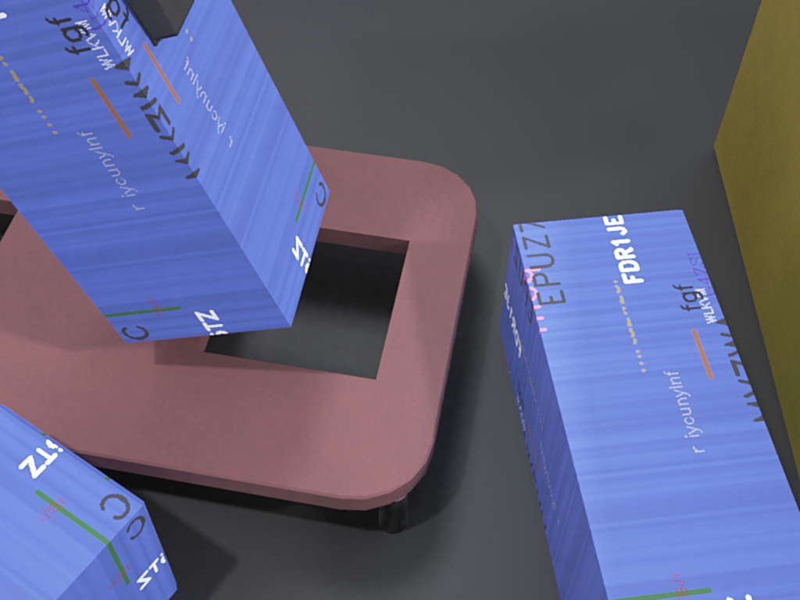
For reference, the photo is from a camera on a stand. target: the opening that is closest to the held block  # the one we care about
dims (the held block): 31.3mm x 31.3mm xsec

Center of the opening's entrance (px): [307, 293]
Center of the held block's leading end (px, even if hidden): [232, 268]
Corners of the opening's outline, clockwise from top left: [246, 216], [409, 240], [376, 379], [195, 350]
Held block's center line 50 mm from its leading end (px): [80, 35]
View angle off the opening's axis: 38 degrees
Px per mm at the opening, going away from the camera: 4.2
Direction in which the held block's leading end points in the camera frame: [0.32, 0.64, 0.69]
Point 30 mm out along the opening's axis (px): [295, 181]
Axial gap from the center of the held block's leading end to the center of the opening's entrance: 13.4 mm
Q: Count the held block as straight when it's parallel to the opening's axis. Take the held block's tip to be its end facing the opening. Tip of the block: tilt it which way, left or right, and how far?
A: 18° to the left
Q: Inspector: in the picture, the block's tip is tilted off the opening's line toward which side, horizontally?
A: Right
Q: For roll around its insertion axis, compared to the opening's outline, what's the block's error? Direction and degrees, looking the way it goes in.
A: Counterclockwise 2°
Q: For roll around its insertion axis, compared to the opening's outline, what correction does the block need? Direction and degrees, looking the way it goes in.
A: Clockwise 2°
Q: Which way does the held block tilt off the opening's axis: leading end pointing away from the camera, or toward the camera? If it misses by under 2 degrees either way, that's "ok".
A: Toward
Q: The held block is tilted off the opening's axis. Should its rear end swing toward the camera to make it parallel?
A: Yes
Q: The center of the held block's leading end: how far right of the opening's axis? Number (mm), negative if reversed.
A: -12.7
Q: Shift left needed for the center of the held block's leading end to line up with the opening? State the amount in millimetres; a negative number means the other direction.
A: -12.7
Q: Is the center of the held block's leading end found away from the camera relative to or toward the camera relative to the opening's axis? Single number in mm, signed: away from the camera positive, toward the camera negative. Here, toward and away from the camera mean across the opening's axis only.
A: -2.7
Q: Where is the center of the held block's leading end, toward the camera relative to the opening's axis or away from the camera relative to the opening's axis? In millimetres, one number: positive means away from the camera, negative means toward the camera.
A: -2.7
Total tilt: 20 degrees
